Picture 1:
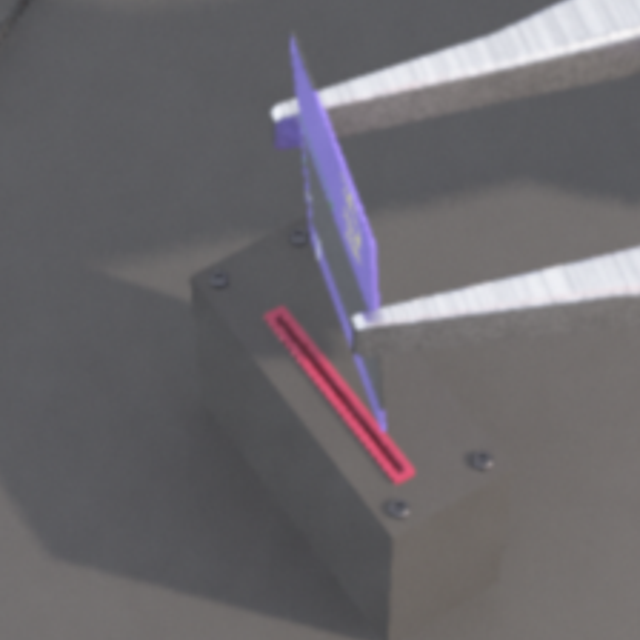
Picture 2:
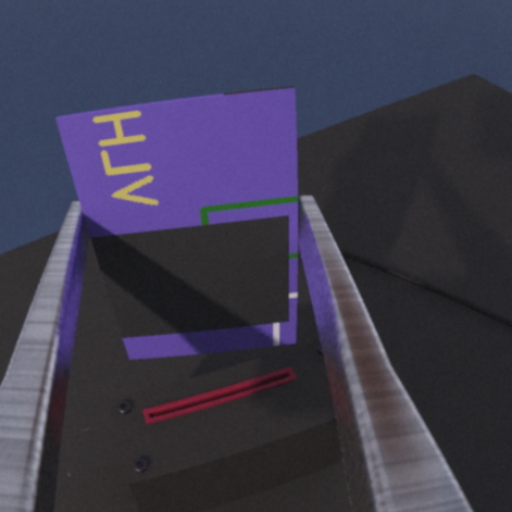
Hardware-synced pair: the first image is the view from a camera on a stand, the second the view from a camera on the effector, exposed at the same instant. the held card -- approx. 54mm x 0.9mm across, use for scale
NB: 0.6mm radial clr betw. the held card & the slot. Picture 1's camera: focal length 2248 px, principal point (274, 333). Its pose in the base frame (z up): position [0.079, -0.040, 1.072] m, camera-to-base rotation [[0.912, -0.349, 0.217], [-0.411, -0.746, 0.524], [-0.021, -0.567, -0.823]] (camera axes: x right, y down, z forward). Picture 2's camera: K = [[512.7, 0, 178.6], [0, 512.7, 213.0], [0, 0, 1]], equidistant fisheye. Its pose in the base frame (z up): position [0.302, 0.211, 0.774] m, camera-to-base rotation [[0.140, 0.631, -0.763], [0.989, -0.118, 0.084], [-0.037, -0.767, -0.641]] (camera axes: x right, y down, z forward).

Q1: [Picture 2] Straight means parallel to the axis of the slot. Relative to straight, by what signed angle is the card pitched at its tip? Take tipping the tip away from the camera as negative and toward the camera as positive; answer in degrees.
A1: +4°

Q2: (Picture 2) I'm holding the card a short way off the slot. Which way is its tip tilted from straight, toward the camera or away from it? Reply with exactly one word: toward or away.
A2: toward

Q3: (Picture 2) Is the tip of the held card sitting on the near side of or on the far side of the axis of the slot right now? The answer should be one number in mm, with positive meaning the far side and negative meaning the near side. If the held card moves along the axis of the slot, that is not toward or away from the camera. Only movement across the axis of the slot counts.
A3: -1.4

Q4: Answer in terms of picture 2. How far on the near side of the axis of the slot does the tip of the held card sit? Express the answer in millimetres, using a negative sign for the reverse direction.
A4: 1.4

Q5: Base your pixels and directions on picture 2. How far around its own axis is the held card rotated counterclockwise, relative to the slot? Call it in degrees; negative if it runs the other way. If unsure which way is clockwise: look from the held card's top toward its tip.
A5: -16

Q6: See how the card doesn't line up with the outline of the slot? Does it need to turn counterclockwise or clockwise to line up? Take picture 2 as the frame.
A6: counterclockwise

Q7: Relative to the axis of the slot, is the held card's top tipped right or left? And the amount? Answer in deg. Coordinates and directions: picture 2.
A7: Left, 6 deg

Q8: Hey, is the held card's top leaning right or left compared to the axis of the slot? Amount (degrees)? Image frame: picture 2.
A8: Left, 6 deg

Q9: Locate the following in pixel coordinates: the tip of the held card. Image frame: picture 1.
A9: (347, 333)

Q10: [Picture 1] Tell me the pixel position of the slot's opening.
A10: (337, 391)

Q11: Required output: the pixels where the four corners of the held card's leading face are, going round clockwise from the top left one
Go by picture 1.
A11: (313, 244), (316, 243), (383, 425), (379, 427)

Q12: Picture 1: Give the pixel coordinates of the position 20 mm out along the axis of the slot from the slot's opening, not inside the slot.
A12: (338, 345)

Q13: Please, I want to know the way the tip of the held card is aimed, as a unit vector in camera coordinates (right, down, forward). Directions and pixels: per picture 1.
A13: [0.07, 0.46, 0.88]

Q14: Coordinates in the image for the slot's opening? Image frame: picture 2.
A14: (221, 395)

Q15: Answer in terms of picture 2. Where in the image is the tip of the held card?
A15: (212, 352)

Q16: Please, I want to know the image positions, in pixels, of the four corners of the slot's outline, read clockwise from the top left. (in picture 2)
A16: (149, 412), (287, 372), (289, 376), (150, 417)

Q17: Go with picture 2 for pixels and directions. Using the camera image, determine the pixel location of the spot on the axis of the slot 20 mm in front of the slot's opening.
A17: (223, 366)

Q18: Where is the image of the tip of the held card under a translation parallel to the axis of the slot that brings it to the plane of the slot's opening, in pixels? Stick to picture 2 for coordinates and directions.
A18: (211, 397)

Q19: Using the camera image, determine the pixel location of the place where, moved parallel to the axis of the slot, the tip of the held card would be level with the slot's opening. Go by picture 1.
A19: (346, 402)

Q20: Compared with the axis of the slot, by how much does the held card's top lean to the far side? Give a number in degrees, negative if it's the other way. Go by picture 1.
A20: -7

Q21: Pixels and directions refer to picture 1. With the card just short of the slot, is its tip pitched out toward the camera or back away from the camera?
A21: Back away from the camera
